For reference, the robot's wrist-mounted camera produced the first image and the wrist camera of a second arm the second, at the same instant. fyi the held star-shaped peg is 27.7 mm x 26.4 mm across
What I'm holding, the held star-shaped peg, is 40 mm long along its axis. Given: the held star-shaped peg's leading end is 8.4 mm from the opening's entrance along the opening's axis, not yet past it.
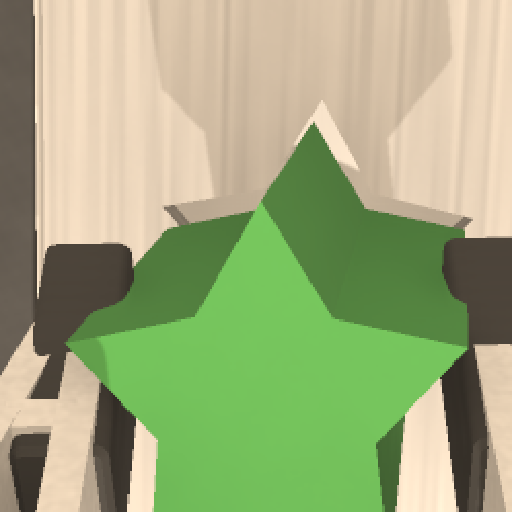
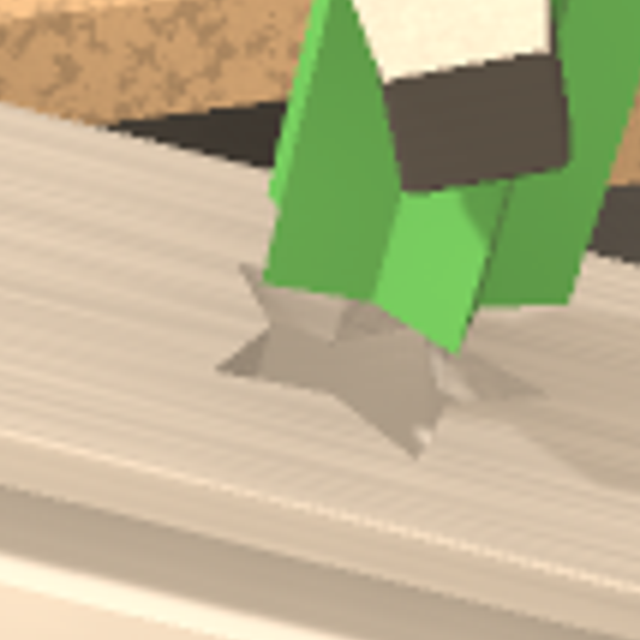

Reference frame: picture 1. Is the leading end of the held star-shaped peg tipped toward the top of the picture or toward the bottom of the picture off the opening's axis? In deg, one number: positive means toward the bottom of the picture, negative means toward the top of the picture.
-1
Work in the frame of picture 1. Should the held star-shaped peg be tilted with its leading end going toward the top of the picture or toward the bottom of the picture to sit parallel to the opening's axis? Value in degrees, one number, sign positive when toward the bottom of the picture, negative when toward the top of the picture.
1
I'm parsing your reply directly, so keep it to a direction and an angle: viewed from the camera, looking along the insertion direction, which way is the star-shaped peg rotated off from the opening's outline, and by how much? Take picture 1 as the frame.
counterclockwise 3°
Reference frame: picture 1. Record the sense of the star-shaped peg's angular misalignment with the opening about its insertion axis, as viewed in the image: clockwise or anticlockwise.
anticlockwise
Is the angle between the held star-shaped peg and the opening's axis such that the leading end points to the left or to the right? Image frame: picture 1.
Right
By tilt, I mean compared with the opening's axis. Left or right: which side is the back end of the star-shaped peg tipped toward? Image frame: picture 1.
Left
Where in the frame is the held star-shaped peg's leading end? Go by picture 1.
[315, 276]
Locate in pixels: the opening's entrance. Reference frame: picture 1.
[316, 262]
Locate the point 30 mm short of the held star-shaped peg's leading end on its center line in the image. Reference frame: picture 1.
[280, 368]
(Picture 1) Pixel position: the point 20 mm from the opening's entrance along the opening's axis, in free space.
[310, 310]
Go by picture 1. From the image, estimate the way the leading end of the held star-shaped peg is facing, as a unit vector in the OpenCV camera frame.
[0.08, -0.26, 0.96]
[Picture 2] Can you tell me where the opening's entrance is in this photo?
[370, 351]
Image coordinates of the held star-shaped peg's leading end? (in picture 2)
[401, 267]
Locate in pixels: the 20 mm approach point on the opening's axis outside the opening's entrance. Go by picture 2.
[433, 139]
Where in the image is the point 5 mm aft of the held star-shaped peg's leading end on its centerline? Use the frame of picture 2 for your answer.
[416, 212]
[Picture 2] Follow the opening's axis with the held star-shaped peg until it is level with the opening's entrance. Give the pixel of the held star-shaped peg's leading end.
[375, 353]
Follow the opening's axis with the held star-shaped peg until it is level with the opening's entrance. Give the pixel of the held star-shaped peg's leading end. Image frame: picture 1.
[317, 257]
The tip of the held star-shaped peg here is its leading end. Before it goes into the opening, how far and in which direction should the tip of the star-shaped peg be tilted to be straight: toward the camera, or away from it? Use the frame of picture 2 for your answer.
3° away from the camera
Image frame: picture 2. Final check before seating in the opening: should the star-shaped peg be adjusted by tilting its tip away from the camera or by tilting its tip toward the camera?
It should be adjusted by tilting its tip 3° away from the camera.
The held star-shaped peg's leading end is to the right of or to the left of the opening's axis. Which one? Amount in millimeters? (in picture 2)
0 mm
